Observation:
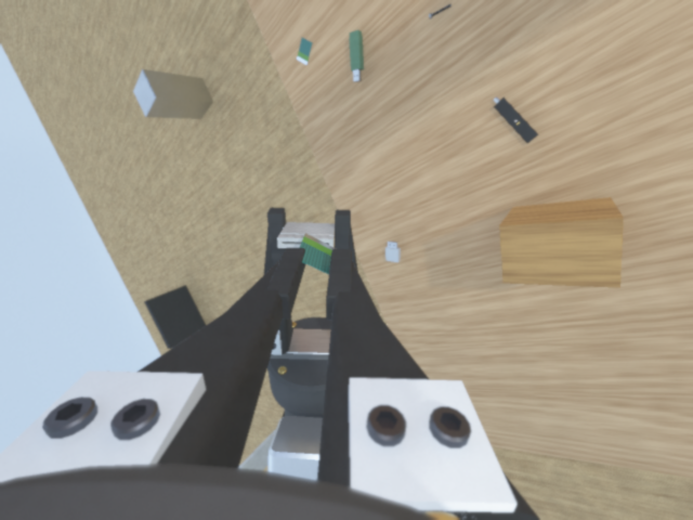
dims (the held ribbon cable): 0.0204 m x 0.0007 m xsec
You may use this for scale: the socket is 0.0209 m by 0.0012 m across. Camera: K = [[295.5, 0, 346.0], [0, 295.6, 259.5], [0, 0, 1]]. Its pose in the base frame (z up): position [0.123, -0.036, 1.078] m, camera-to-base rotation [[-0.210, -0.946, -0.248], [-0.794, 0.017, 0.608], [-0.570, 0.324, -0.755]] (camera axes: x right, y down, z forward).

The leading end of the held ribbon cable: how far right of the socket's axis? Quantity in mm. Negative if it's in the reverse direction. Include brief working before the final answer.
Leading end at (325, 244), socket at (305, 243)
Gap along the axis ≈ 0.8 mm
Pushed straight in, it lands at (325, 243)
Its miss has a component of 19.6 px right
Scale that way ≈ 2.26 px/mm
Offset = 19.6 / 2.26 = 8.7 mm
Answer: 8.7

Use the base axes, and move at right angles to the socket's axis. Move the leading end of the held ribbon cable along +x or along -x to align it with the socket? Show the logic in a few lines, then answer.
Move right ≈ -8.7 mm, along [-0.47, -0.69, -0.55]
Move farther from the camera ≈ 2.7 mm, along [-0.87, 0.48, 0.15]
x: -8.7 × -0.47 + 2.7 × -0.87 = 1.7 mm
Answer: +x

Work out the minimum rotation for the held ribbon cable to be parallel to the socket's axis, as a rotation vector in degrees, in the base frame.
[0, 0, 0]

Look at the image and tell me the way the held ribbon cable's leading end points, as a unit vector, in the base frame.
[0.16, 0.55, -0.82]

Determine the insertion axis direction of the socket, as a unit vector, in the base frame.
[0.16, 0.54, -0.82]

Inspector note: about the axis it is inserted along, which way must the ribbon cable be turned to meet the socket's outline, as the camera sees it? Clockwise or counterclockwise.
counterclockwise

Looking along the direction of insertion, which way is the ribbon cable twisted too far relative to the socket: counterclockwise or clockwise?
clockwise

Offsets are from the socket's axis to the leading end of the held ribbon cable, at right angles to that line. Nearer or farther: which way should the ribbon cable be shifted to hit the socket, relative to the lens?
Farther

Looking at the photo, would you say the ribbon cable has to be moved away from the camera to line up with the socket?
Yes

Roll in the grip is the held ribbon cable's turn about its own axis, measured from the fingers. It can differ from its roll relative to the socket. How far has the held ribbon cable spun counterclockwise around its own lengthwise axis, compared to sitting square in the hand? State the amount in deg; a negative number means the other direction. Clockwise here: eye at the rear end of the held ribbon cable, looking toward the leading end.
-27
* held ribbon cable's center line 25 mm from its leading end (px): (321, 268)
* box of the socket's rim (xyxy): [281, 241, 328, 245]
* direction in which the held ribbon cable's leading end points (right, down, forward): [0.00, -0.41, 0.91]
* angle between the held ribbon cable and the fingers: 0°
